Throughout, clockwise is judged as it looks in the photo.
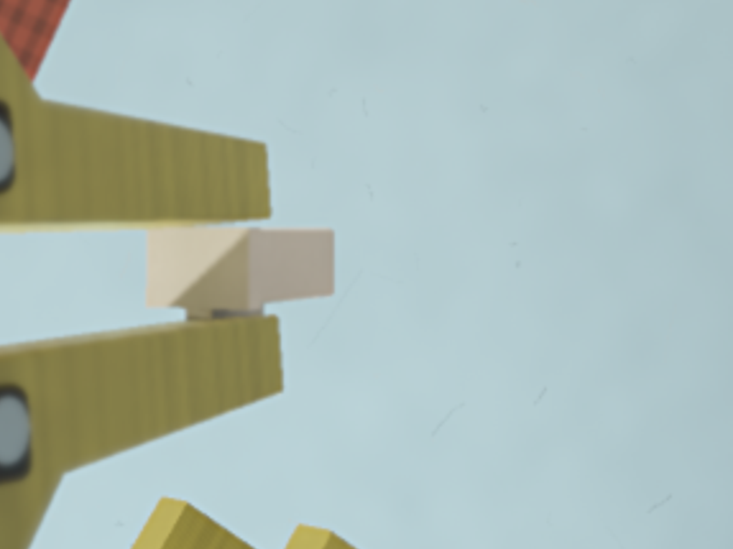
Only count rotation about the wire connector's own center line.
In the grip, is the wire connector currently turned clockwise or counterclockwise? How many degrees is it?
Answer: 5° clockwise
